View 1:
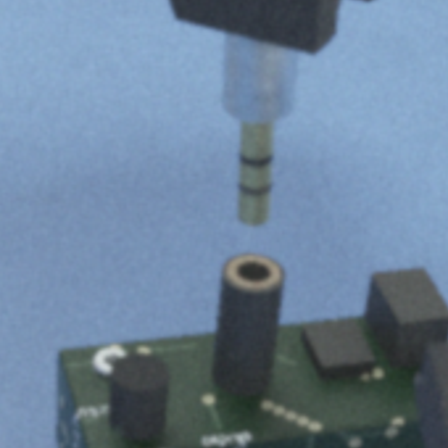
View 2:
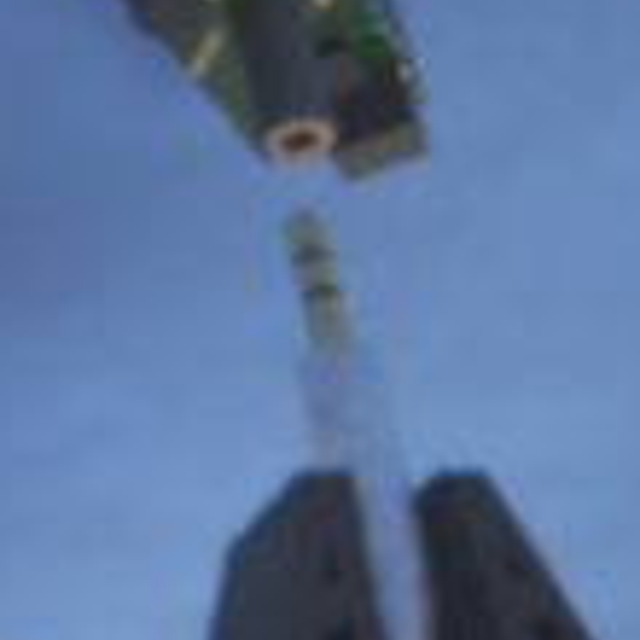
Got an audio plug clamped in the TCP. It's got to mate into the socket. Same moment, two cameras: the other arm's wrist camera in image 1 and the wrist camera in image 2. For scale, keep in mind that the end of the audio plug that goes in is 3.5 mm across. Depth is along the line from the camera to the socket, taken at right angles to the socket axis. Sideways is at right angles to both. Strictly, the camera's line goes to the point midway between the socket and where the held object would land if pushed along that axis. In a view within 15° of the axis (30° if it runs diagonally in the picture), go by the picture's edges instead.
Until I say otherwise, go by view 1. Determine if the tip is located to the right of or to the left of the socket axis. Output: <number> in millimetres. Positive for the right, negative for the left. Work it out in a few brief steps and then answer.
Tip at (253, 220), socket at (253, 272)
Gap along the axis ≈ 7.8 mm
Pushed straight in, it lands at (246, 279)
Its miss has a component of 6.0 px to the left
Scale that way ≈ 9.25 px/mm
Offset = 6.0 / 9.25 = 0.6 mm
Answer: -0.6
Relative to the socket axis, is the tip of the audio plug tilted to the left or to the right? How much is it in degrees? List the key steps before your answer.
Tip at (253, 220)
10 mm back along its center line: (256, 138)
If it were straight, that would be at (262, 140)
The difference has a component of 5.8 px to the left
At about 9.93 px/mm, that's 5.8 / 9.93 = 0.6 mm
Its back end leans asin(0.6 / 10) = 3° that way, so its tip points to the right
Answer: right, 3°
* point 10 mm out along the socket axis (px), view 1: (262, 196)
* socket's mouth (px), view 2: (299, 141)
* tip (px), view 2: (302, 217)
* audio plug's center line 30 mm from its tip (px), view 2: (376, 549)
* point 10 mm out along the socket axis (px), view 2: (323, 241)
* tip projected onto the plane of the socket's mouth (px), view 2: (283, 139)
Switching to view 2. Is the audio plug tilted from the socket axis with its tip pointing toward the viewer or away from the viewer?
away
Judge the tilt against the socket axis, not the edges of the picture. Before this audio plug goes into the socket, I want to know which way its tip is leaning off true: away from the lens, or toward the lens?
Away from the lens
